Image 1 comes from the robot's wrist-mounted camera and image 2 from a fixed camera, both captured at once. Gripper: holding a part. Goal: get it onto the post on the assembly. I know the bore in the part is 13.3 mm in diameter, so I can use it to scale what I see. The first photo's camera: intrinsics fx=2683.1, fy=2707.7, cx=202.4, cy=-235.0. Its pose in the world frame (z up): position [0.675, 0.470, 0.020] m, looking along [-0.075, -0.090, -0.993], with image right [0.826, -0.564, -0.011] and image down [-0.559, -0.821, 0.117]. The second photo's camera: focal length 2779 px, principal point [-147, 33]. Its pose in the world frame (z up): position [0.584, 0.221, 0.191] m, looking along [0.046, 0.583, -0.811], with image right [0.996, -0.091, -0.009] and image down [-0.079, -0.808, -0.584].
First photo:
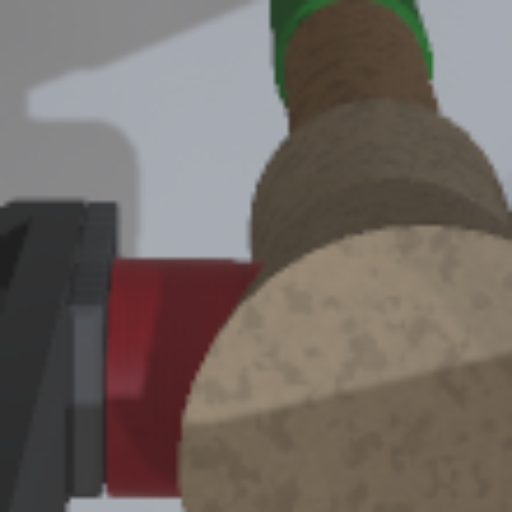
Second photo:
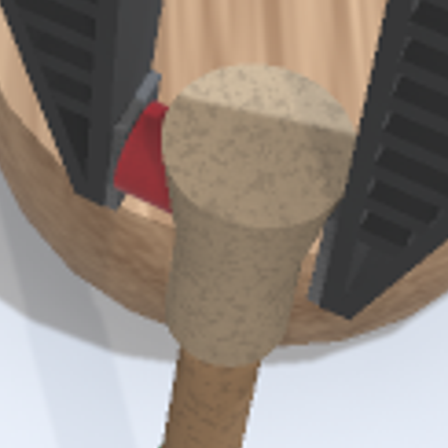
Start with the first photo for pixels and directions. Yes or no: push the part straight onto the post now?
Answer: Yes. It's lined up and straight, so guide it straight on.
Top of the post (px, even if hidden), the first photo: [377, 195]
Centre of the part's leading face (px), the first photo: [378, 225]
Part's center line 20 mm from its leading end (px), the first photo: [395, 317]
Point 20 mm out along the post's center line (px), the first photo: [394, 280]
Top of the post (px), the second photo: [222, 342]
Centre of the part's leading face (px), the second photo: [226, 313]
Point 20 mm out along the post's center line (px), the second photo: [236, 273]
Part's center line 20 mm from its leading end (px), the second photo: [240, 241]
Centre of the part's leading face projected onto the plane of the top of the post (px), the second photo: [220, 340]
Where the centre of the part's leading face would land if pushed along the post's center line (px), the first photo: [372, 193]
